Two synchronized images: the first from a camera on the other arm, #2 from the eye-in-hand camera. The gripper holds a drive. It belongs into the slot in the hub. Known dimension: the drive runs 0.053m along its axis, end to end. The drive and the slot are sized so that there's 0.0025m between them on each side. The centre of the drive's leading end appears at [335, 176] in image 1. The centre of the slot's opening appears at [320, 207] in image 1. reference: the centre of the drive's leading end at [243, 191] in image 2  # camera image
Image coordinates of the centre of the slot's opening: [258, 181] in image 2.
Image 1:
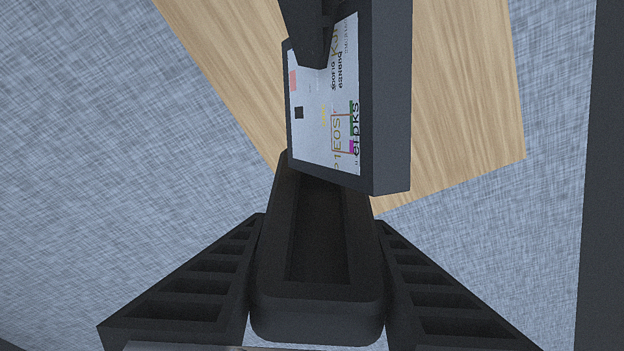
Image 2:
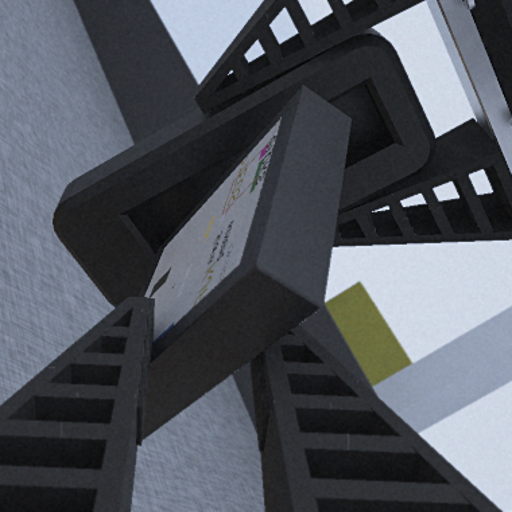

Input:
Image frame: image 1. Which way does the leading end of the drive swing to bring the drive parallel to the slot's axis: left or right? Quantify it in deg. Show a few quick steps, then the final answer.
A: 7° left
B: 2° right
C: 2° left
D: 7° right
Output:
Leading end at [335, 176]
30 mm back along its center line: [333, 91]
If it were straight, that would be at [344, 95]
The difference has a component of 11.2 px left
At about 3.02 px/mm, that's 11.2 / 3.02 = 3.7 mm
Its rear end leans asin(3.7 / 30) = 7° that way, so its leading end points right
=> A
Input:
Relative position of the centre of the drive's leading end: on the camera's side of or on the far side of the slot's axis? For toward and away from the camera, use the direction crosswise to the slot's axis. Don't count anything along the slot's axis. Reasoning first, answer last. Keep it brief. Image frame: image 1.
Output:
Image 1: leading end at [335, 176], slot at [320, 207]
Image 2: leading end at [243, 191], slot at [258, 181]
Let g be the gap along the axis, d the offset away from image 1's camera, and s the offset to the right in image 1
s ≈ 4.7 mm
In image 1 it looks 11.4 mm out along the axis: 0.81 g + 0.58 d - 0.01 s = 11.4
In image 2 it looks -3.8 mm across the axis (right is positive): -0.97 d - 0.26 s = -3.8
Solving: g = 12.2 mm, d = 2.7 mm
=> Far side
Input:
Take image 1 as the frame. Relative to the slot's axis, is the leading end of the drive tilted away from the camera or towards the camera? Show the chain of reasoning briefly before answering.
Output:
If it were straight, the drive would be seen about 60° from end-on
It's seen about 79° from end-on
Its rear end leans 79 - 60 = 19° away from the camera, so its leading end points towards the camera
=> Towards
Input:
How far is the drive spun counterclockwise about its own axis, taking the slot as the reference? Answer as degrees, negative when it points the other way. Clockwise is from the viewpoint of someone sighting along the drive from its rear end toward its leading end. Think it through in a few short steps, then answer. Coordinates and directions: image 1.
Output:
Across its leading end, its midline runs from [320, 178] to [350, 174]
Matched to the slot, that would run from [318, 177] to [353, 176]
So it's rolled about 26° counterclockwise
=> 26
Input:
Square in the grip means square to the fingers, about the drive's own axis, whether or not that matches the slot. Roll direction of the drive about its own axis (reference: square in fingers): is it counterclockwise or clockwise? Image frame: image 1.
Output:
Clockwise
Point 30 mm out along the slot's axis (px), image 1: [326, 133]
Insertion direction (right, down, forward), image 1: [-0.05, 0.86, 0.50]
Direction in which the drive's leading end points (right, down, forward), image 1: [0.04, 0.98, 0.18]
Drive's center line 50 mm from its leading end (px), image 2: [189, 359]
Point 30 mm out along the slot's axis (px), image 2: [268, 237]
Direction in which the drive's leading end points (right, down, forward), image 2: [0.24, -0.66, 0.72]
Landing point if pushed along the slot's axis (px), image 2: [240, 171]
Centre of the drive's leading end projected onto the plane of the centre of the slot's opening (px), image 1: [332, 204]
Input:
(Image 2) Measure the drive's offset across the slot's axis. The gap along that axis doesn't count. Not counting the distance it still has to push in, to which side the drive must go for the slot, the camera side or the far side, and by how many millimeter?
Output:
To the far side, 3.7 mm.
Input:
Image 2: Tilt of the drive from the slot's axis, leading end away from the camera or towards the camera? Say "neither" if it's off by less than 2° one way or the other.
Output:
Towards
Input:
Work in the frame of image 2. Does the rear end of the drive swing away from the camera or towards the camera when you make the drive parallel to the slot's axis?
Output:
Towards
